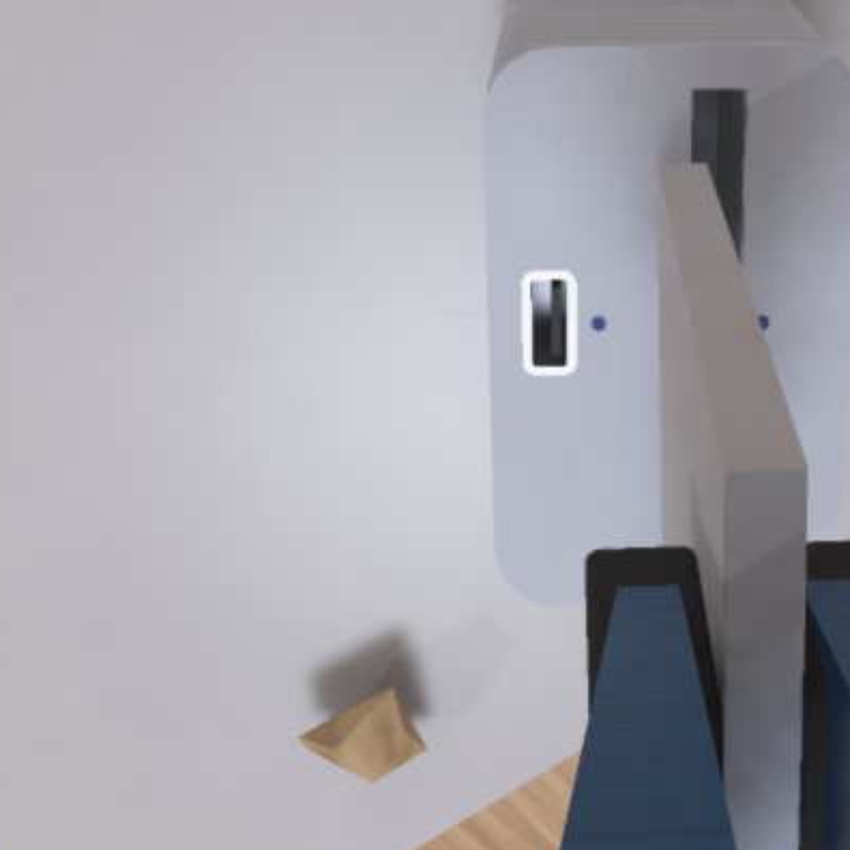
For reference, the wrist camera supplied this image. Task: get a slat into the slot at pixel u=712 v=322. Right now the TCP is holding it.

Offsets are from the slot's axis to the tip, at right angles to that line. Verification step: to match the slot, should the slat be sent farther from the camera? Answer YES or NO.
NO
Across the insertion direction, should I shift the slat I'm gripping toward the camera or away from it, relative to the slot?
I should shift it toward the camera.
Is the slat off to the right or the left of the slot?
It's off to the left.
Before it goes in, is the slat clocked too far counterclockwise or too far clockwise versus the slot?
counterclockwise
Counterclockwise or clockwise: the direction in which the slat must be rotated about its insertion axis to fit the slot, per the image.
clockwise
